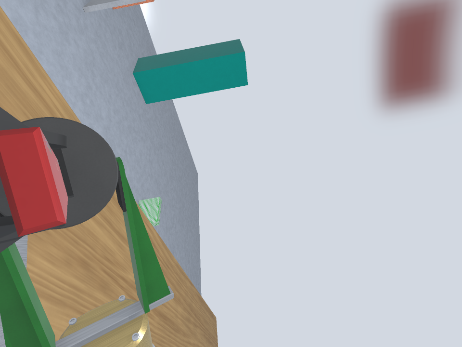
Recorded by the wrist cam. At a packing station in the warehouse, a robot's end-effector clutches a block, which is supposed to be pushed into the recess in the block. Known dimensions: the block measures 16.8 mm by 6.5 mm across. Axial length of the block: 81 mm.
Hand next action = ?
It's lined up and straight, so push it straight in.
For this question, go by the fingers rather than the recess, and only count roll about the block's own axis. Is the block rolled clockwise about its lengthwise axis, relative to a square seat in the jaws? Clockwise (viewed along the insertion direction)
No
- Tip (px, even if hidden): (54, 180)
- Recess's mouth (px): (48, 174)
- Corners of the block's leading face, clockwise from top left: (43, 164), (55, 162), (64, 195), (52, 198)
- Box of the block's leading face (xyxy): [43, 162, 64, 198]
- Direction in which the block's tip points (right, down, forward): [-0.55, 0.02, 0.84]
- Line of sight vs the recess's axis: 3 deg
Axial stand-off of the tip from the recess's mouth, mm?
Hard to tell when looking along the axis: about 0 to 15 mm. A side view would settle it.
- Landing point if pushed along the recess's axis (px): (54, 180)
